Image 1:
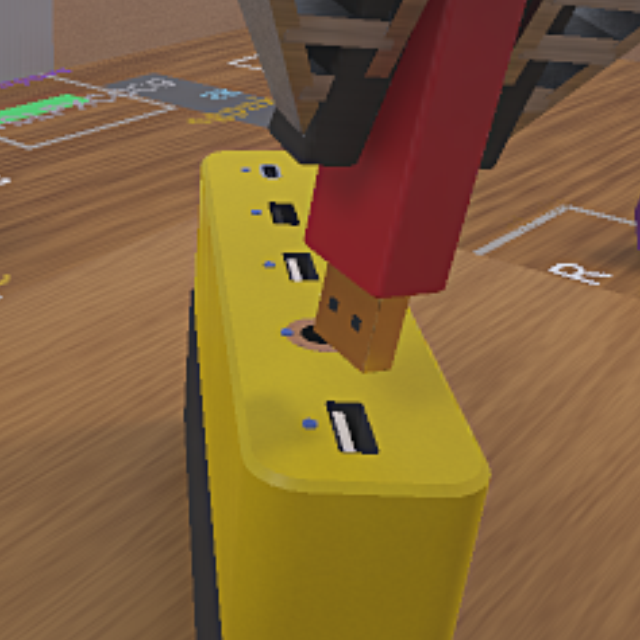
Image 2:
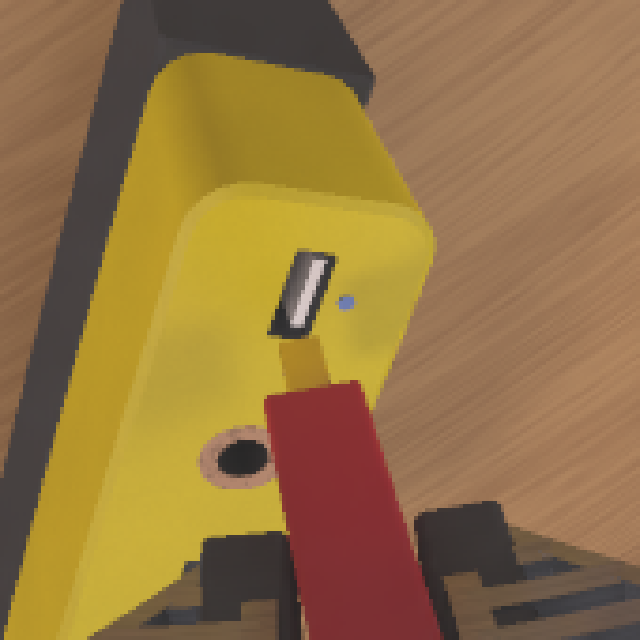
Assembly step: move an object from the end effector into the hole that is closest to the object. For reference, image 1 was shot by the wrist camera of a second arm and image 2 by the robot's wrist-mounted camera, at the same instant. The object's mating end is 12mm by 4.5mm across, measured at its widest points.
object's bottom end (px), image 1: (350, 350)
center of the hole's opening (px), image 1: (351, 426)
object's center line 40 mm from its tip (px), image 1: (424, 40)
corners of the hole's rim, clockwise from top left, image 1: (324, 401), (362, 402), (380, 454), (339, 453)
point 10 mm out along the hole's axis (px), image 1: (361, 360)
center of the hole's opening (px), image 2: (302, 296)
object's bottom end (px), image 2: (304, 378)
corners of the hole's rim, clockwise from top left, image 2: (296, 249), (338, 254), (307, 341), (266, 336)
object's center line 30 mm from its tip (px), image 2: (351, 568)
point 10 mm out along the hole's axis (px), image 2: (321, 348)
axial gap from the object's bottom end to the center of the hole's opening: 8.3 mm
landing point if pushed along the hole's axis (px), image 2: (289, 335)
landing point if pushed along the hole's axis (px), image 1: (343, 403)
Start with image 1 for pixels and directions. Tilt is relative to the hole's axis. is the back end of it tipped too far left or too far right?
right
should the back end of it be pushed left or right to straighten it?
left
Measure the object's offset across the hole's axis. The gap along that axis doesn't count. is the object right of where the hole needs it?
no
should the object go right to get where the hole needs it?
yes
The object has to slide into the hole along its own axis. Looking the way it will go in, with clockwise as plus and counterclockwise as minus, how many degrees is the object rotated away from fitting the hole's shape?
-23°
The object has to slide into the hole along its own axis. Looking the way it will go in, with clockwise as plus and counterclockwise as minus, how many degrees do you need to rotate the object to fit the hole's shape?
+23°
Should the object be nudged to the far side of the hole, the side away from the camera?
No
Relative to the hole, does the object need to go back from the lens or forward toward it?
Forward toward the lens, 5.6 mm.
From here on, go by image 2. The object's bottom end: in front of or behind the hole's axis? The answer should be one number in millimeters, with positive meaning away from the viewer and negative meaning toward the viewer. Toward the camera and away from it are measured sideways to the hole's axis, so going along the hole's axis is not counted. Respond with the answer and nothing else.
5.0
